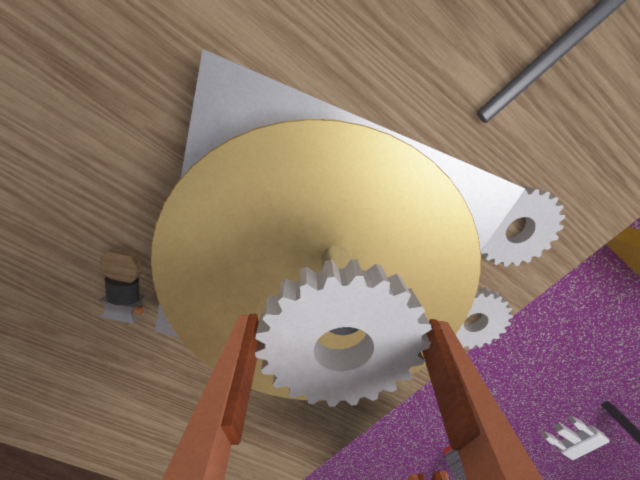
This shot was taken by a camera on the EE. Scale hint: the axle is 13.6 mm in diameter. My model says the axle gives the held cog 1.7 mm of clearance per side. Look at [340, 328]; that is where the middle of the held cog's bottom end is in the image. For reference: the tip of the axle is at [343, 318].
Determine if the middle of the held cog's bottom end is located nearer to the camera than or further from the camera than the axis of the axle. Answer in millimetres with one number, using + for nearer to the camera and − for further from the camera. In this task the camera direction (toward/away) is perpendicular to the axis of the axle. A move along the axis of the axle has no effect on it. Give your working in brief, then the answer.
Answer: Leading end at [340, 328], axle at [343, 318]
Gap along the axis ≈ 2.6 mm
Pushed straight on, it lands at [340, 323]
Its miss has a component of 3.8 px further from the camera
Scale that way ≈ 2.49 px/mm
Offset = 3.8 / 2.49 = 1.5 mm
=> -1.5
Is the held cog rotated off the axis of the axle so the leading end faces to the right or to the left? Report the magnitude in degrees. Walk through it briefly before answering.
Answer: Leading end at [340, 328]
10 mm back along its center line: [344, 355]
If it were straight, that would be at [343, 355]
The difference has a component of 1.6 px to the right
At about 3.65 px/mm, that's 1.6 / 3.65 = 0.4 mm
Its rear end leans asin(0.4 / 10) = 2° that way, so its leading end points to the left
=> left, 2 degrees
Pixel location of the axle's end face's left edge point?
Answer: [322, 320]
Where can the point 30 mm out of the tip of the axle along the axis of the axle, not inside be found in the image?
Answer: [355, 415]
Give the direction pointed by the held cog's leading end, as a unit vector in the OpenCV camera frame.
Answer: [-0.05, -0.43, 0.90]
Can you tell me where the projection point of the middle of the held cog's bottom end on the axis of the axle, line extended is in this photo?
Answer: [344, 324]
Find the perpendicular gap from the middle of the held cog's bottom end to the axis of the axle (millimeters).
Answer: 2.0 mm
